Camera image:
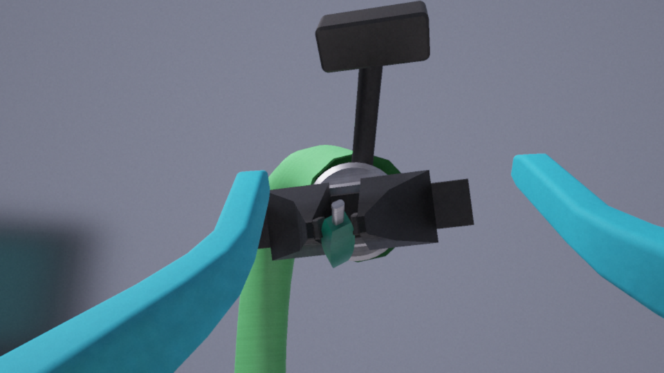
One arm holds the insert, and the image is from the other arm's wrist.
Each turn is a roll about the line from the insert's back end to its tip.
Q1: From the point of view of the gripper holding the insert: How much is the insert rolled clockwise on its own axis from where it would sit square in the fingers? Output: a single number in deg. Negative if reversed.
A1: 25

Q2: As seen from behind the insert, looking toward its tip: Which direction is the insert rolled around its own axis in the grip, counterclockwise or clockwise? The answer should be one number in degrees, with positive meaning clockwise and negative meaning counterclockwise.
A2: 25
